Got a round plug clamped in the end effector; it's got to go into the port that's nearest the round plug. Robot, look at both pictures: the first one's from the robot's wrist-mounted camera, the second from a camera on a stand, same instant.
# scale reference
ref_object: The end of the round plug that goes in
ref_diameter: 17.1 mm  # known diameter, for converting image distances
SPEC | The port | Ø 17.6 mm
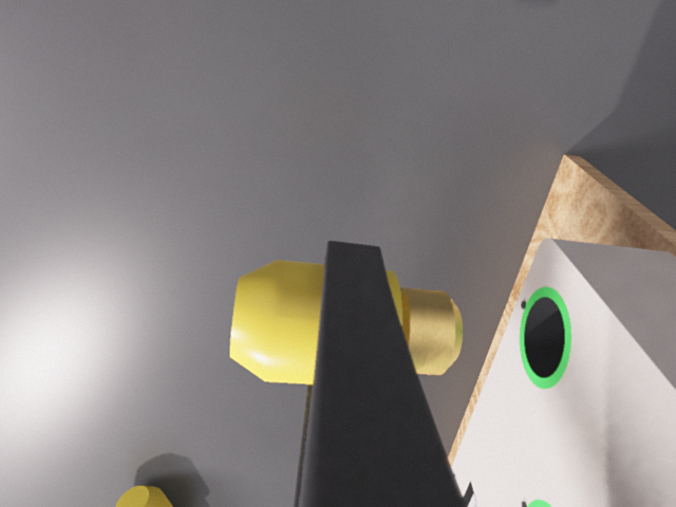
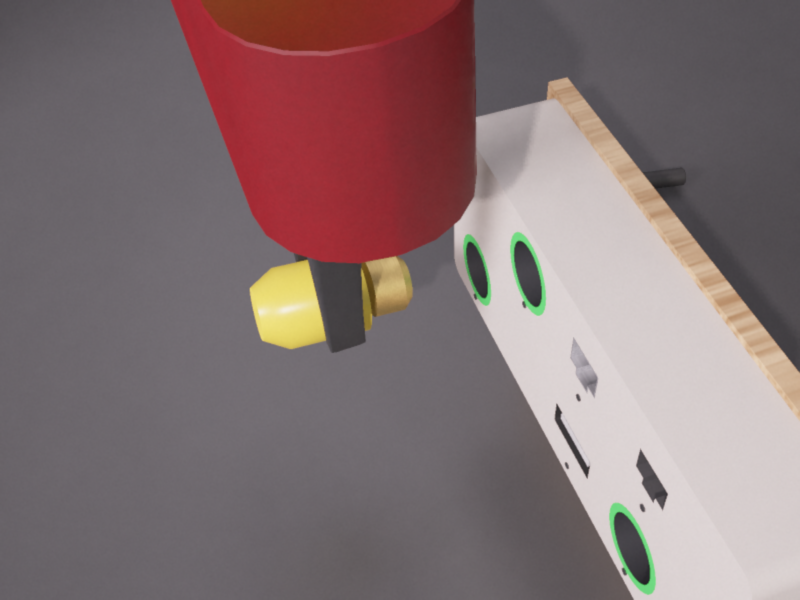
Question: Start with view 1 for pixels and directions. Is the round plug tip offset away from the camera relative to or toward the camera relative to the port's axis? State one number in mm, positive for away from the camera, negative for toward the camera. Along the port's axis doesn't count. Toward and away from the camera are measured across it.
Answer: -3.2
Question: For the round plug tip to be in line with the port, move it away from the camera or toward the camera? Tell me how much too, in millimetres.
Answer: away, 3.2 mm
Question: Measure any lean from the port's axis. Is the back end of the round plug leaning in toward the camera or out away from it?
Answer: toward
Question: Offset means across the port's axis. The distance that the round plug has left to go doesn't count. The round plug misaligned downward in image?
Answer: Yes
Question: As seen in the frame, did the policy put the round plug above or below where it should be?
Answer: Below
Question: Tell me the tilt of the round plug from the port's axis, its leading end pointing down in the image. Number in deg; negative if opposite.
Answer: -1
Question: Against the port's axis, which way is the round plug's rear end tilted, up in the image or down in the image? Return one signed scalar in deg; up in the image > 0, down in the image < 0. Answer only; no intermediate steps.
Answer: -1
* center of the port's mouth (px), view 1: [543, 336]
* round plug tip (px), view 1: [451, 333]
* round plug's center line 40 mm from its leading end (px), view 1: [256, 318]
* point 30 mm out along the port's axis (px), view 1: [409, 324]
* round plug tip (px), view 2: [406, 279]
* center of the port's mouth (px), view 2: [477, 270]
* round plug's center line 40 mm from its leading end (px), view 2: [271, 310]
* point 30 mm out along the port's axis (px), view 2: [380, 296]
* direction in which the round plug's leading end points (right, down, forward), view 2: [0.95, -0.23, 0.22]
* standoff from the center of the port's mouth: 21.8 mm
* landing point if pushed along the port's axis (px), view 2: [475, 260]
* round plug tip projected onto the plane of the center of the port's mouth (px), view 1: [550, 342]
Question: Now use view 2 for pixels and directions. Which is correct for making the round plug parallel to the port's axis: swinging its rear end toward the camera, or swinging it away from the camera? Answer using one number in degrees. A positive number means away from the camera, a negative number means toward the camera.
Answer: 1
